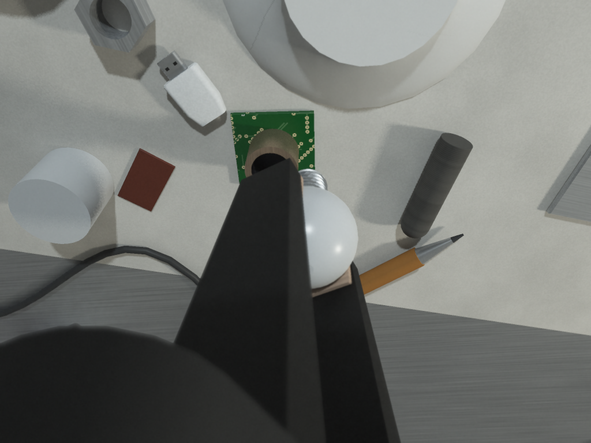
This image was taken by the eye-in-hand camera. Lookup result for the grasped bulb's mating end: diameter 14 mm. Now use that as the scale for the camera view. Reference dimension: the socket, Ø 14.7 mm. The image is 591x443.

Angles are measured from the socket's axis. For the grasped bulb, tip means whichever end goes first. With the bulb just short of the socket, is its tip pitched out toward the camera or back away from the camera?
Back away from the camera

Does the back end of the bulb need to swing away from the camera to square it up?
Yes

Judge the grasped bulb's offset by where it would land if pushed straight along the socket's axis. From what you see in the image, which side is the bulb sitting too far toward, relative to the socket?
The right

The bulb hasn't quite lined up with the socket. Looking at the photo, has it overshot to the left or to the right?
It has overshot to the right.
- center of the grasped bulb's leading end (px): x=308, y=185
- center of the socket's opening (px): x=271, y=171
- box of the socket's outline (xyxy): [251, 153, 291, 187]
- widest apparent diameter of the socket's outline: 40 px
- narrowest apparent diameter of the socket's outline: 35 px
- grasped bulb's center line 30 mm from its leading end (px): x=306, y=234
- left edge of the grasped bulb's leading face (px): x=289, y=183
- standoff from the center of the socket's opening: 7 mm
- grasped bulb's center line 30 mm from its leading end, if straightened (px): x=307, y=237
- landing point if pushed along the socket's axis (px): x=308, y=175
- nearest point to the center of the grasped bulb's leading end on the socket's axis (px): x=269, y=180
